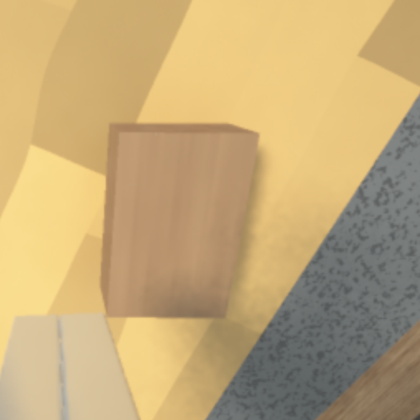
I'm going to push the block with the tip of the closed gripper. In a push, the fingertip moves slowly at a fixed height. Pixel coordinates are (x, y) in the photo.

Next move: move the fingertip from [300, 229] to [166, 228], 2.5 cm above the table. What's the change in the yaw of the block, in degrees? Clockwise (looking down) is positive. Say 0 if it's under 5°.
0
